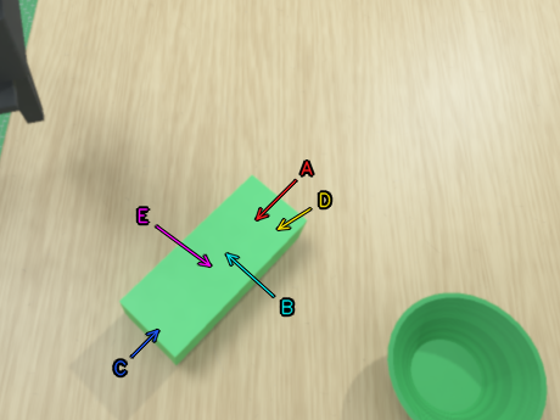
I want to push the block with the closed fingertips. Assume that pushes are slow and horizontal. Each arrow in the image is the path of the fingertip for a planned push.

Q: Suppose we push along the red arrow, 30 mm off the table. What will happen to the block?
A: It slides along with almost no turn.
